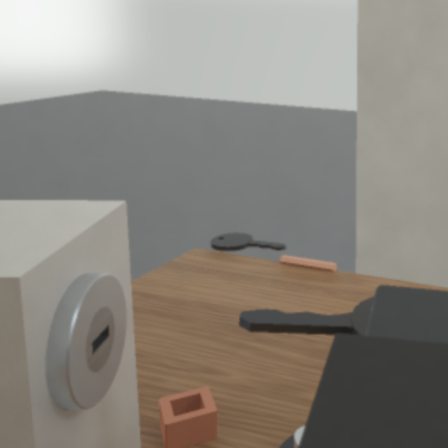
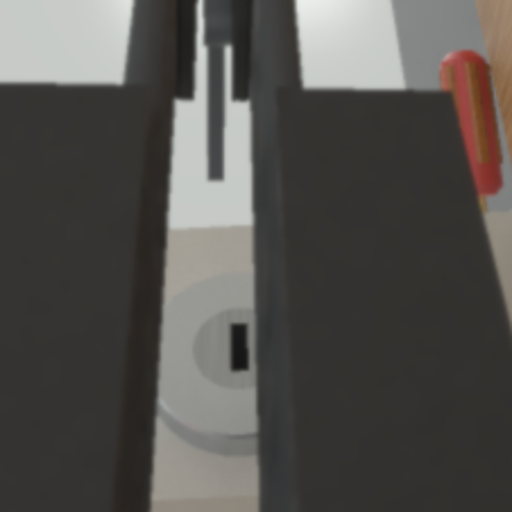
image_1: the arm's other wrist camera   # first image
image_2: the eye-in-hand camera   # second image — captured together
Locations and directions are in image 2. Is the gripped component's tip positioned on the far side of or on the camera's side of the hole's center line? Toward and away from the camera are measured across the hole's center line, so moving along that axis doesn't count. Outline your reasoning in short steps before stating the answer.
Image 2: leading end at [215, 175], hole at [239, 347]
Image 1: leading end at [240, 318], hole at [100, 339]
Let g be the gap along the axis, d the offset away from image 2's camera, and s the offset to the right in image 2
s ≈ -1.3 mm
In image 2 it looks 22.0 mm out along the axis: 0.61 g + 0.8 d + 0.01 s = 22.0
In image 1 it looks 28.1 mm out along the axis: 0.92 g + 0.32 d + 0.2 s = 28.1
Solving: g = 28.9 mm, d = 5.5 mm
Answer: Far side
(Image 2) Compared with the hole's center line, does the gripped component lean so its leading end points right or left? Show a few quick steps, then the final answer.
Leading end at [215, 175]
20 mm back along its center line: [215, 58]
If it were straight, that would be at [205, 61]
The difference has a component of 10.4 px right
At about 7.73 px/mm, that's 10.4 / 7.73 = 1.3 mm
Its tail end leans asin(1.3 / 20) = 4° that way, so its leading end points left
Answer: Left
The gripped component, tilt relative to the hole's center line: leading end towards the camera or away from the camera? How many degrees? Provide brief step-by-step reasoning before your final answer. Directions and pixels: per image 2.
If it were straight, the gripped component would be seen about 46° from end-on
It's seen about 47° from end-on
Its tail end leans 47 - 46 = 1° away from the camera, so its leading end points towards the camera
Answer: Towards, 1 deg
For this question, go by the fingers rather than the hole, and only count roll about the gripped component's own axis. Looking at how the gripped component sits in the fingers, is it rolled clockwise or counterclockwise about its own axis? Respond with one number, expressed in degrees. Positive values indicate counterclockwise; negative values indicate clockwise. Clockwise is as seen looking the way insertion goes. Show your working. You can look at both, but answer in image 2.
Across its leading end, its midline runs from [207, 176] to [223, 175]
Square in the fingers, that would run from [207, 175] to [223, 176]
So it's rolled about 2° counterclockwise
Answer: 2
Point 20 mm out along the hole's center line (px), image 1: [194, 338]
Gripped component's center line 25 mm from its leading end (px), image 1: [349, 322]
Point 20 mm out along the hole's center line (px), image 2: [231, 251]
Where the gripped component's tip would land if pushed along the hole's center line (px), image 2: [227, 314]
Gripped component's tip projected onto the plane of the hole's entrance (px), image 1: [111, 319]
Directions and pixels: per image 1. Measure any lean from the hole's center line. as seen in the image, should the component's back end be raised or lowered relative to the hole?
it should be raised.
